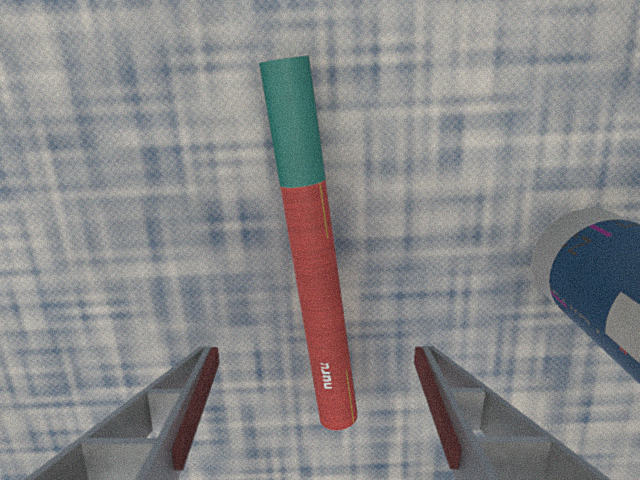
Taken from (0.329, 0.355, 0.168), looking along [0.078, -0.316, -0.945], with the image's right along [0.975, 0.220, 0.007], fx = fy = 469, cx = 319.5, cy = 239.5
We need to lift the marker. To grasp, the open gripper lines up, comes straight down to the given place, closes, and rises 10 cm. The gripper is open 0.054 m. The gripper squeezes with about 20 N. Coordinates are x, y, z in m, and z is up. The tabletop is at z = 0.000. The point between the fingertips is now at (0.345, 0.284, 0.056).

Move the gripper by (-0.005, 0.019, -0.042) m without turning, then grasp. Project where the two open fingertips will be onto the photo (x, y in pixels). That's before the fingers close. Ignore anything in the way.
(236, 238) and (391, 238)

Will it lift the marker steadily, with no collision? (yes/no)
no

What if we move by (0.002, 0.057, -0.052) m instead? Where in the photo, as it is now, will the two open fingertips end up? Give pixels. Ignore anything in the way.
(279, 132) and (435, 132)
